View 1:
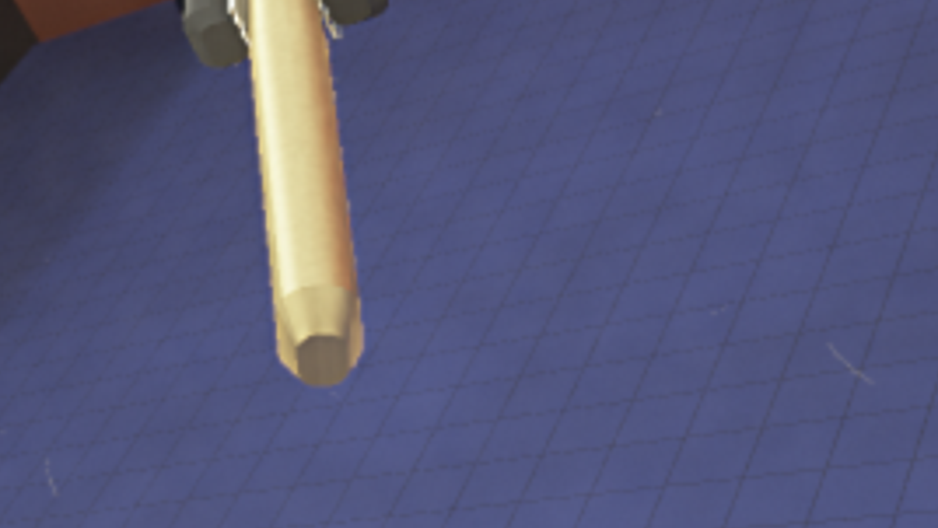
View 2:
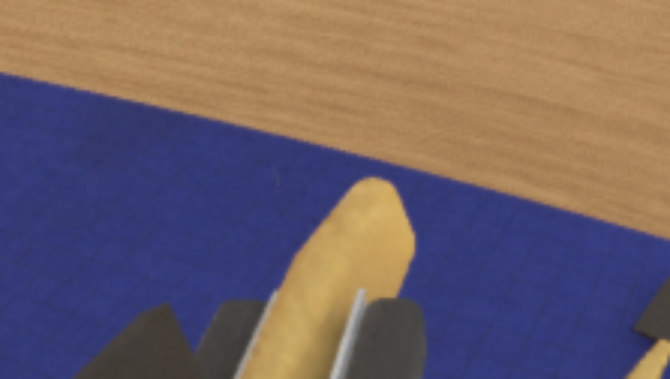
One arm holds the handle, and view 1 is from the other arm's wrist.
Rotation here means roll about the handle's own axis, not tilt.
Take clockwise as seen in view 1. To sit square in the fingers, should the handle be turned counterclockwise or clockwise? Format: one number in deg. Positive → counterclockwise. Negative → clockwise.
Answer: +19
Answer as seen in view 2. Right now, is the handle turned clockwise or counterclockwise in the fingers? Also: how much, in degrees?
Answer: 19° counterclockwise
